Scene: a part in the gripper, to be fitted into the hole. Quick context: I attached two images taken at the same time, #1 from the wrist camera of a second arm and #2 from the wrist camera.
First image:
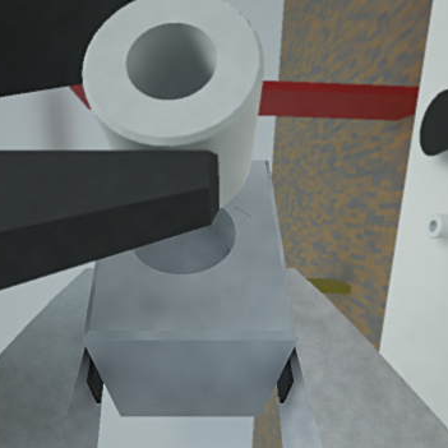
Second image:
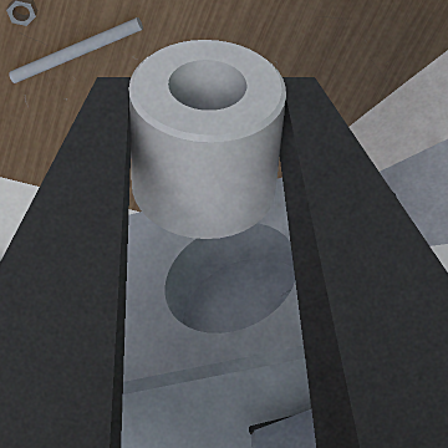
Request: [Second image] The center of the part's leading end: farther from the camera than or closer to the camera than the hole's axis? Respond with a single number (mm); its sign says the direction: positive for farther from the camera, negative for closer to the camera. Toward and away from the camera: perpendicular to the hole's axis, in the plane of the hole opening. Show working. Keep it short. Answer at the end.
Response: The second image: leading end at (203,182), hole at (230,274)
The first image: leading end at (185,157), hole at (182,231)
Let g be the gap along the axis, d the offset away from the second image's camera, and s the offset to the right in the second image
s ≈ 2.1 mm
In the second image it looks 15.1 mm out along the axis: 0.7 g + 0.72 d - 0.01 s = 15.1
In the first image it looks 0.9 mm across the axis (right is positive): 0.97 d + 0.24 s = 0.9
Solving: g = 21.2 mm, d = 0.4 mm
Answer: 0.4
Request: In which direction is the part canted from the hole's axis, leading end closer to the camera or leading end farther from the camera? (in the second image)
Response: Farther
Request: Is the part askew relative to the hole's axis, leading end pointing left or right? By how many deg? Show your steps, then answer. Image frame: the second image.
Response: Leading end at (203,182)
20 mm back along its center line: (207,90)
If it were straight, that would be at (163,90)
The difference has a component of 39.5 px right
At about 6.53 px/mm, that's 39.5 / 6.53 = 6.0 mm
Its tail end leans asin(6.0 / 20) = 17° that way, so its leading end points left
Answer: Left, 17°
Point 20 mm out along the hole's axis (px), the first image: (180,156)
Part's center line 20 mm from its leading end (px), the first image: (172,68)
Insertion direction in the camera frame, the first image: [0.00, 0.53, 0.85]
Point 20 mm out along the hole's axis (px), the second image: (194,194)
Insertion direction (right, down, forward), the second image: [0.33, 0.80, 0.50]
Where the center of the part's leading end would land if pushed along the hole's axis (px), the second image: (240,268)
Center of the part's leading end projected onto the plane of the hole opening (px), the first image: (186,237)
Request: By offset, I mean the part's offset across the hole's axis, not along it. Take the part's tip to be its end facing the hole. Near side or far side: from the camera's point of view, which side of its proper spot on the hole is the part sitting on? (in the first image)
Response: Near side
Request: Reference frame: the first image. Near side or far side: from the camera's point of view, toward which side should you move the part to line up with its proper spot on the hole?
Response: Far side
